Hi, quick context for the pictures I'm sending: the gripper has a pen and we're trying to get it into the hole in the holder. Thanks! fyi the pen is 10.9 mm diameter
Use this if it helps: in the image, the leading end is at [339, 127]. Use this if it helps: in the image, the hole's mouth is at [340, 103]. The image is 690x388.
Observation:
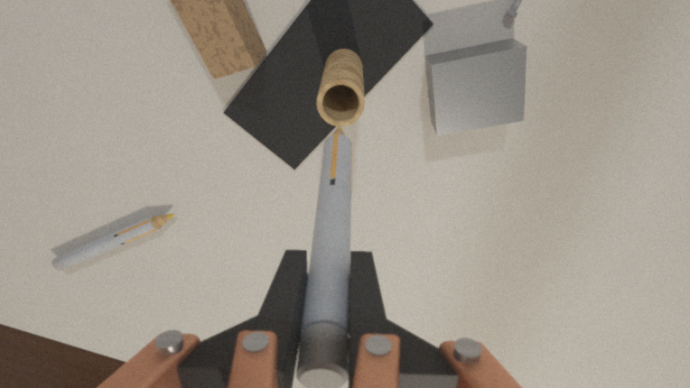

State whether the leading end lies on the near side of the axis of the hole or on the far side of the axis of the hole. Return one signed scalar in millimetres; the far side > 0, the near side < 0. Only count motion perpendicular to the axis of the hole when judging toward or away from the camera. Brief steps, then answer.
Leading end at [339, 127], hole at [340, 103]
Gap along the axis ≈ 18.2 mm
Pushed straight in, it lands at [340, 113]
Its miss has a component of 9.2 px to the far side
Scale that way ≈ 2.2 px/mm
Offset = 9.2 / 2.2 = 4.2 mm
Answer: 4.2
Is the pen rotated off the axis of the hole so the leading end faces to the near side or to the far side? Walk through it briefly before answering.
Leading end at [339, 127]
50 mm back along its center line: [334, 199]
If it were straight, that would be at [334, 184]
The difference has a component of 14.9 px to the far side
At about 2.74 px/mm, that's 14.9 / 2.74 = 5.4 mm
Its tail end leans asin(5.4 / 50) = 6° that way, so its leading end points to the near side
Answer: Near side
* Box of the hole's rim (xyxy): [322, 85, 358, 121]
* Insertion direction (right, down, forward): [0.03, -0.55, 0.83]
